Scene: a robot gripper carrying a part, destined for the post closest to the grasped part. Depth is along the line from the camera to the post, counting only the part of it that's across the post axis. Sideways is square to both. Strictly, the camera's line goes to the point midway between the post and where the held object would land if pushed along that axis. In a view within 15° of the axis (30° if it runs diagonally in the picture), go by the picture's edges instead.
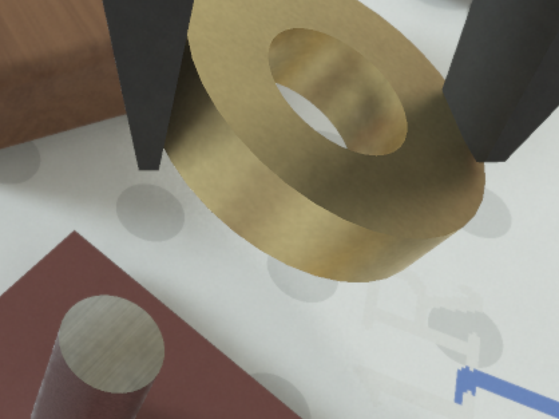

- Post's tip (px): (111, 342)
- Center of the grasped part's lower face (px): (287, 138)
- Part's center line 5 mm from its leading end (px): (312, 113)
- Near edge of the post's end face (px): (90, 385)
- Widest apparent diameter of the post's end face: 109 px
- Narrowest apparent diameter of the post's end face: 93 px
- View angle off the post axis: 30 degrees
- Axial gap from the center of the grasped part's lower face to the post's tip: 36 mm
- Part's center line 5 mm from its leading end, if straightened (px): (301, 112)
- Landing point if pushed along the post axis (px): (207, 289)
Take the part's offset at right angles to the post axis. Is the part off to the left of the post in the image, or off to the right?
It's off to the right.
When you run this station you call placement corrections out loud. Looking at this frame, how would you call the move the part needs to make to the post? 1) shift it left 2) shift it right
1
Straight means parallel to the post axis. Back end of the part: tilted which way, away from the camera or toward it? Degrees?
Away from the camera, 9°
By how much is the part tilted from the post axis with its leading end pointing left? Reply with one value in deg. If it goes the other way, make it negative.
15
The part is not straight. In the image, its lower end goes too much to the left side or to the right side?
left
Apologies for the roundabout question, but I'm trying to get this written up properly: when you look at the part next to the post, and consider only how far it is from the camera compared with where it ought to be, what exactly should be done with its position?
Move it closer to the camera
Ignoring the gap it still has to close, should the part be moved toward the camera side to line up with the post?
Yes
